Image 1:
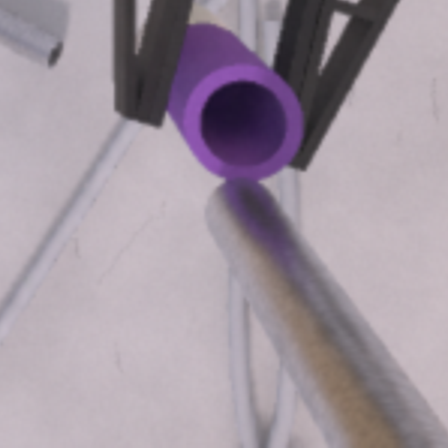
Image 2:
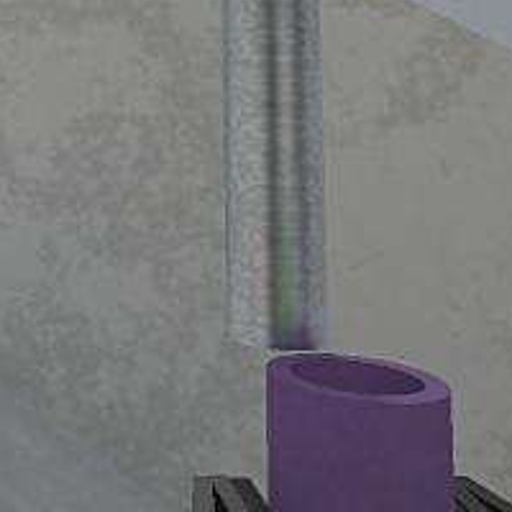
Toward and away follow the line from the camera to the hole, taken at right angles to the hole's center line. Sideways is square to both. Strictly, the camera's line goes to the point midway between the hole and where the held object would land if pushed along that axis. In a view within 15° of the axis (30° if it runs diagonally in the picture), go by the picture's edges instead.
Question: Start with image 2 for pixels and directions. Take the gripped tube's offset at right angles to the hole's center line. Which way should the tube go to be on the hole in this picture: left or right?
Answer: right

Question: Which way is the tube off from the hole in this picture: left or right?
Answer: left

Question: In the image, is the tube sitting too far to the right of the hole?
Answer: No

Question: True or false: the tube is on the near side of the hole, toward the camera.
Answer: False

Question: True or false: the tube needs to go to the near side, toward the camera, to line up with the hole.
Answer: True
